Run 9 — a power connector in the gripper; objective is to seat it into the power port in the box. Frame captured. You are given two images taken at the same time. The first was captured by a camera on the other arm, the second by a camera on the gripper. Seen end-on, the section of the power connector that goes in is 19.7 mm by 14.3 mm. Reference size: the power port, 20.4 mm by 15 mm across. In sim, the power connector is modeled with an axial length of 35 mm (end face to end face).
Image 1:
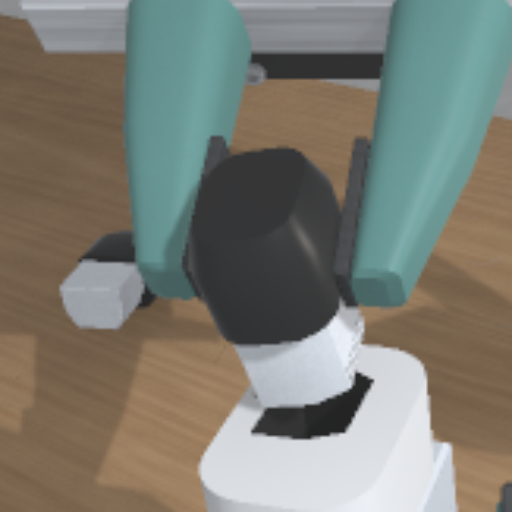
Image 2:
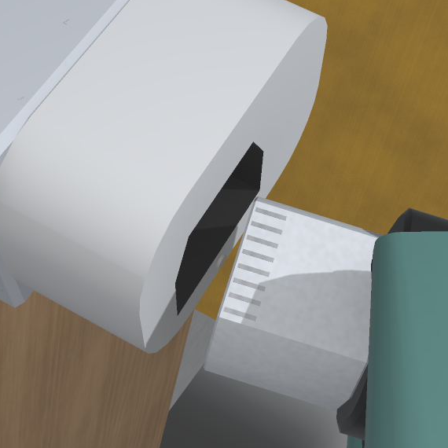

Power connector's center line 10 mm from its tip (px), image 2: (314, 301)
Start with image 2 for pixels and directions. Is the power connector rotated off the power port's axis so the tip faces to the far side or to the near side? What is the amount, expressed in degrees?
11° to the near side
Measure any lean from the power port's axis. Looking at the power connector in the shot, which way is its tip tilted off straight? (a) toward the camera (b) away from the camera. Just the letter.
a
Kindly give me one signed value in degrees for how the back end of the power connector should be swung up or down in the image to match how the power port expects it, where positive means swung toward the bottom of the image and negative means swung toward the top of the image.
+10°
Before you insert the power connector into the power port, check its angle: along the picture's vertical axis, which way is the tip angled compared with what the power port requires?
Down
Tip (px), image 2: (231, 276)
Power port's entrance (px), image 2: (221, 220)
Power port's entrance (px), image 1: (316, 400)
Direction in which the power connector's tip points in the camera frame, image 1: [0.25, 0.70, 0.67]
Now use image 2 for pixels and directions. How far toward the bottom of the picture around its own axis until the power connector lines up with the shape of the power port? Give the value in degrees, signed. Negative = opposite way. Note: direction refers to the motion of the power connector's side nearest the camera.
-7
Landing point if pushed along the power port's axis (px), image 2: (199, 259)
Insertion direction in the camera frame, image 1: [0.10, 0.84, 0.53]
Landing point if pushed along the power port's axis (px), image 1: (320, 382)
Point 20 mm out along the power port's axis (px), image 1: (300, 294)
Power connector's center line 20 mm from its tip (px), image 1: (280, 270)
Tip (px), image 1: (316, 360)
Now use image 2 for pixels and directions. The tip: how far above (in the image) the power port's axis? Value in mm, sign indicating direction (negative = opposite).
-5
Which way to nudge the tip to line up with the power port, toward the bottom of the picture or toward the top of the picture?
Up
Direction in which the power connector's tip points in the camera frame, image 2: [-0.96, -0.30, 0.00]
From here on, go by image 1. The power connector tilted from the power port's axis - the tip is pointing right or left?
Right
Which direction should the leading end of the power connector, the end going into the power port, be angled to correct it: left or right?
left
